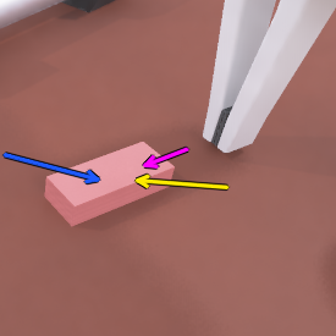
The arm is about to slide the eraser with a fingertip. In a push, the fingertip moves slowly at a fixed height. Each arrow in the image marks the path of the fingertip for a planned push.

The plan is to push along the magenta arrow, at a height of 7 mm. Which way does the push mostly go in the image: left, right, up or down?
left

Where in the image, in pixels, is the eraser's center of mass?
(109, 181)

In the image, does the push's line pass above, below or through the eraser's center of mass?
Through it

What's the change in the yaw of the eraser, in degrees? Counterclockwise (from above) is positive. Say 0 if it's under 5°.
0
